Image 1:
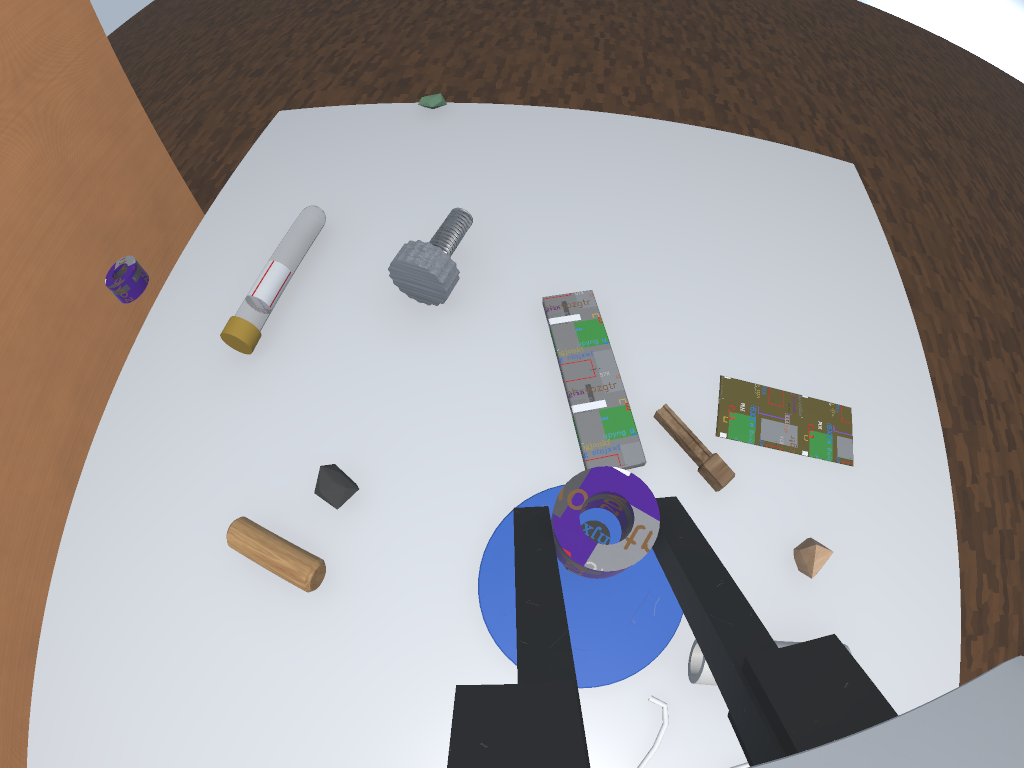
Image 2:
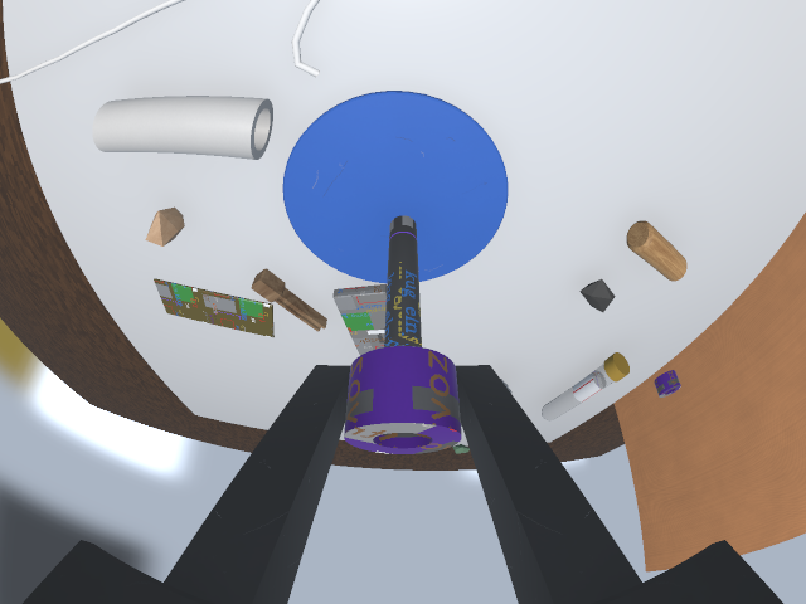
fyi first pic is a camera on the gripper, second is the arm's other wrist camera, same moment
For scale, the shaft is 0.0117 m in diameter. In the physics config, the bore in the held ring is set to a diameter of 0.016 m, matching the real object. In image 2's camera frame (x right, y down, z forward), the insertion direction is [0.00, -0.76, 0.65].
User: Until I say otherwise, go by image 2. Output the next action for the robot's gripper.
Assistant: It's lined up and straight, so slide it straight on.
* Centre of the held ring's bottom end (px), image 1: (597, 531)
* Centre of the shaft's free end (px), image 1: (593, 536)
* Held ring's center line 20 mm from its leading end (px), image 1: (606, 518)
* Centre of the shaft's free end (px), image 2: (403, 346)
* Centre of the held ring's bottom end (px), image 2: (403, 373)
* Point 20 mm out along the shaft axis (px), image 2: (403, 405)
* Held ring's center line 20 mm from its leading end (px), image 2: (402, 438)
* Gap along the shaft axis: 9.6 mm
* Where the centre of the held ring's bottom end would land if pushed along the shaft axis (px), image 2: (403, 346)
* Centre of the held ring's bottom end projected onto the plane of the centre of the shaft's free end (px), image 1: (593, 536)
